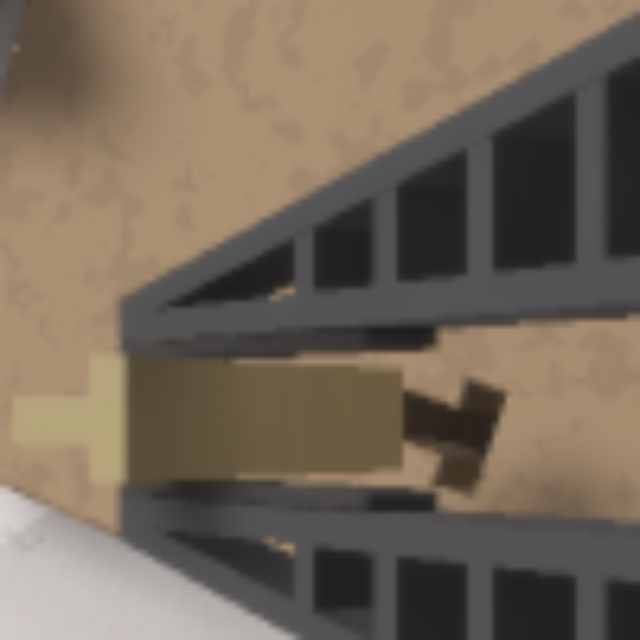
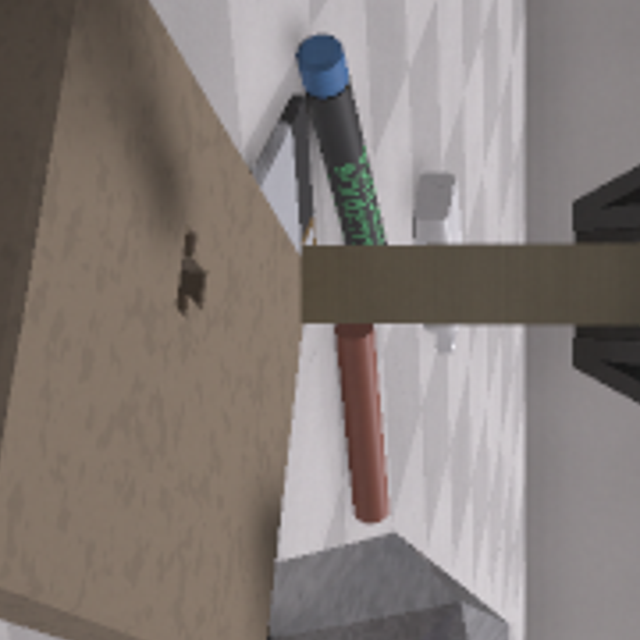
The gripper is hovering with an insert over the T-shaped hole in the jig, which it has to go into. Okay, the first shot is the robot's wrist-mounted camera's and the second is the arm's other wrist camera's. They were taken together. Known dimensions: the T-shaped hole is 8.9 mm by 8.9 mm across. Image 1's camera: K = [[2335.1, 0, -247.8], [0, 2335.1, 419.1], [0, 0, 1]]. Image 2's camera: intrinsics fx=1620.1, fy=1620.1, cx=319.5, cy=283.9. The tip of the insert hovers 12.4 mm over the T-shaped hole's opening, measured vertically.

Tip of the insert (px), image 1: (354, 419)
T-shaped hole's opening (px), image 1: (440, 429)
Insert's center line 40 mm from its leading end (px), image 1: (106, 419)
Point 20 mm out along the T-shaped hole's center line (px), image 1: (310, 417)
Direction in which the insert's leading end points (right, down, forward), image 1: [0.60, 0.00, 0.80]
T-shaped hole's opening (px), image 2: (193, 276)
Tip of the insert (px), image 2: (312, 284)
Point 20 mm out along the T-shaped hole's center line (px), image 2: (384, 286)
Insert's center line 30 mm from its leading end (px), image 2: (607, 284)
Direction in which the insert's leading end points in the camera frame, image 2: [-0.94, 0.00, 0.33]
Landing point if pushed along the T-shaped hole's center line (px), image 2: (195, 278)
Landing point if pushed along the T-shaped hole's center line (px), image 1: (432, 426)
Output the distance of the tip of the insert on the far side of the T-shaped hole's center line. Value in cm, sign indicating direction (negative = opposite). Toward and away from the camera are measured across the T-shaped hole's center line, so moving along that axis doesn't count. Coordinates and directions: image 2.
0.1
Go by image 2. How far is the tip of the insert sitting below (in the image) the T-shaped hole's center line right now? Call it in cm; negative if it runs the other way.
0.0
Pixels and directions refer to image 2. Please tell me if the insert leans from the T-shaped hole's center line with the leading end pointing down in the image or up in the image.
Down
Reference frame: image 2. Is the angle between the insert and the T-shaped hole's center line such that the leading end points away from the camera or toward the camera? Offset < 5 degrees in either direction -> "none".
Away
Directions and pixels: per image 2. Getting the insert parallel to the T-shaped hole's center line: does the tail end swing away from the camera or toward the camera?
Away
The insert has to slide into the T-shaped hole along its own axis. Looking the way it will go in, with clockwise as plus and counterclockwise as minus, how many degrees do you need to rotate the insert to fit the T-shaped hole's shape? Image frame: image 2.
+18°
